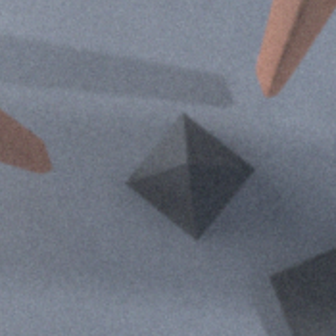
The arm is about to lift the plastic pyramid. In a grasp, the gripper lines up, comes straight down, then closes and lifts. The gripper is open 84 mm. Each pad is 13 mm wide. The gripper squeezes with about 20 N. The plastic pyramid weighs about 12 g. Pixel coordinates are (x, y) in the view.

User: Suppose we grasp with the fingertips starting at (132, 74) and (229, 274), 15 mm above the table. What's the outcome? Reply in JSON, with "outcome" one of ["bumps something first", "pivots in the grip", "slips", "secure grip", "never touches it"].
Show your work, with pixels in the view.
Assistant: Way in: clear.
The fingers overlap it by 11 mm from their tips.
They meet a corner or a slope.
That's too steep for friction to hold.
Answer: {"outcome": "slips"}
